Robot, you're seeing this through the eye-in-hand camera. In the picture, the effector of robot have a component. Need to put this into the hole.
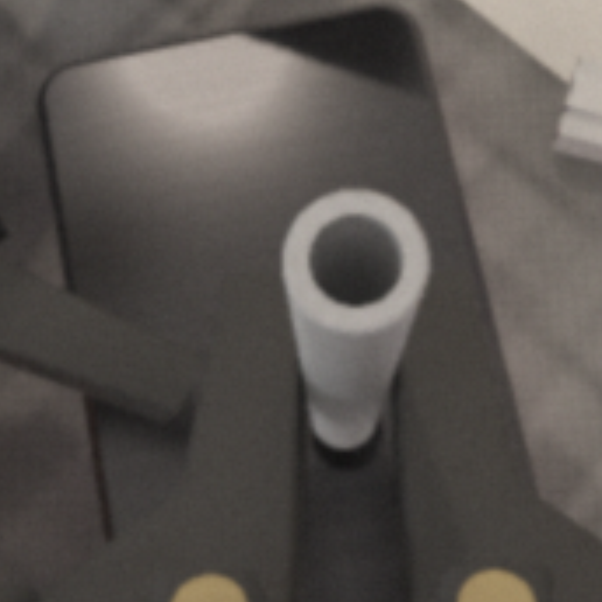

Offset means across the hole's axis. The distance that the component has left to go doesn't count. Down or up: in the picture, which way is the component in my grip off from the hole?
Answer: up

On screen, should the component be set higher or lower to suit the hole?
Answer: lower

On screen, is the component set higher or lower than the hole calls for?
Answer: higher

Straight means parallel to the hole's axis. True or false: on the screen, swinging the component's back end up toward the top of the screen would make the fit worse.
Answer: False

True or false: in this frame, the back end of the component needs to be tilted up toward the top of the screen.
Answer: True
